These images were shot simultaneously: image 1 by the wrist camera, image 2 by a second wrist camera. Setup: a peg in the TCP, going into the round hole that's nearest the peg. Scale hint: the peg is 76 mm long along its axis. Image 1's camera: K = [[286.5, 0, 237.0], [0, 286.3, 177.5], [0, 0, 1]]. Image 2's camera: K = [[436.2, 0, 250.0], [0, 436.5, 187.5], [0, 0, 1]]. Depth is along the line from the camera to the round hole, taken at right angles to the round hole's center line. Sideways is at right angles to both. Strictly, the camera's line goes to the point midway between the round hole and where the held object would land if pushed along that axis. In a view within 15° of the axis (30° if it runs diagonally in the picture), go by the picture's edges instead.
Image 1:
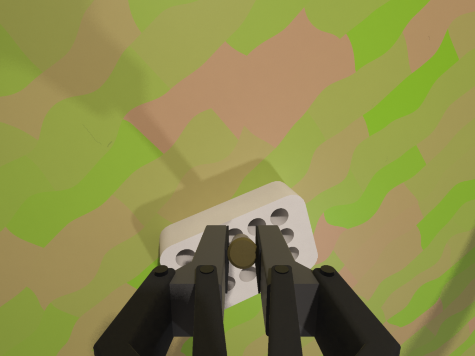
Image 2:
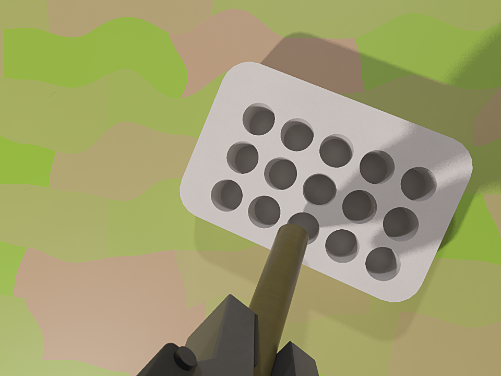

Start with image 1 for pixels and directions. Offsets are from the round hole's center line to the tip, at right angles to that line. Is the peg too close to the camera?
Yes.
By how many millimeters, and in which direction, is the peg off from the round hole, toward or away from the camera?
2.2 mm toward the camera
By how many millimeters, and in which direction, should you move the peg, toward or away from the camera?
2.2 mm away from the camera
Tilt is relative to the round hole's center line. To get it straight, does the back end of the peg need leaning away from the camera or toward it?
Away from the camera
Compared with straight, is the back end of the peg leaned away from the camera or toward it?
Toward the camera
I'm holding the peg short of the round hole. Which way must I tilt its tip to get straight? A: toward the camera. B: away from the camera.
A
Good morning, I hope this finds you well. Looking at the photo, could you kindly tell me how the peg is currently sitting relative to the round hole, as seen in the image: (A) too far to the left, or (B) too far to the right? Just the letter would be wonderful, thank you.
B
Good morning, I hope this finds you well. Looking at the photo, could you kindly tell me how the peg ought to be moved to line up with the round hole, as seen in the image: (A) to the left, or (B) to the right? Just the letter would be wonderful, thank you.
A
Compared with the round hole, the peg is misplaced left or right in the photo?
Right
